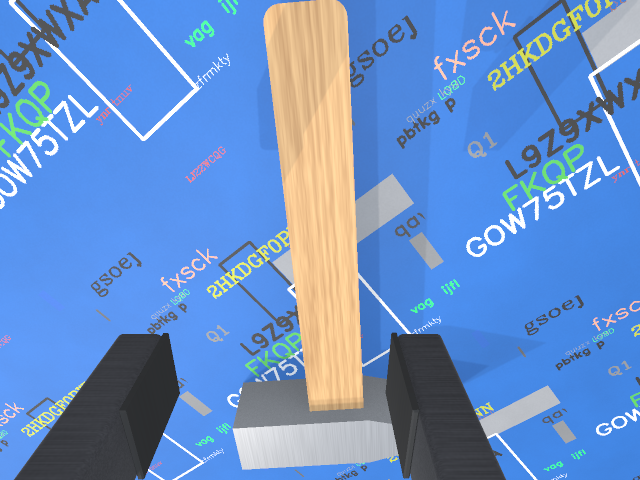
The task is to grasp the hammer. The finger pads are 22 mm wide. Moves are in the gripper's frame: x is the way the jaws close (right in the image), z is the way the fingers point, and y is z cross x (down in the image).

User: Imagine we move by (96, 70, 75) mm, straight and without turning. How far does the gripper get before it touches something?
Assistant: About 99 mm

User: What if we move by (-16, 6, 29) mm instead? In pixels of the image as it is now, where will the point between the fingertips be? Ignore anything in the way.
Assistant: (243, 320)

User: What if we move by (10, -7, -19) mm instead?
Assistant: (316, 399)

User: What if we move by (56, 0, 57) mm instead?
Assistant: (426, 268)

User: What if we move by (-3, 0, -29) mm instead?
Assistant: (255, 454)
